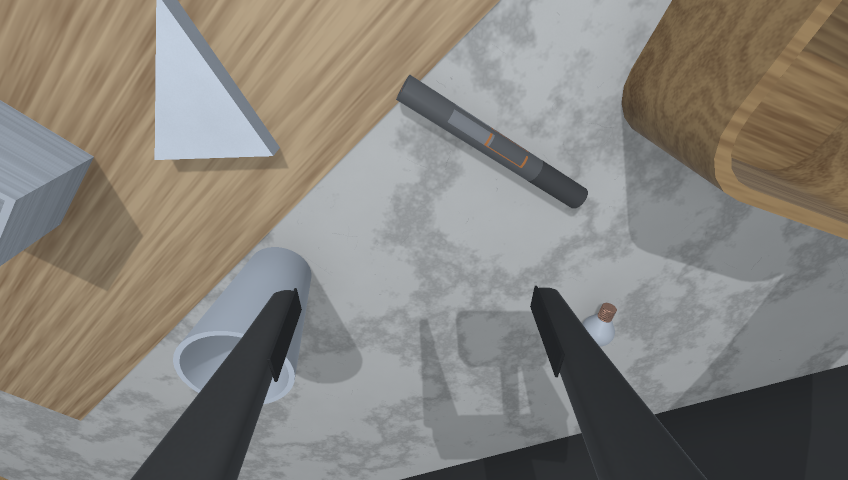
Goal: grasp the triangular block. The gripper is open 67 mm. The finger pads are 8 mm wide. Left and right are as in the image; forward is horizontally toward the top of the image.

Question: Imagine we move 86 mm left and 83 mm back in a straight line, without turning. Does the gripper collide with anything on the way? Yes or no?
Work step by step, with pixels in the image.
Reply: Path of the gripper's tip: (416, 297) to (204, 454)
Height above the table: 161 mm to 161 mm
Nothing is in the way.
Answer: No
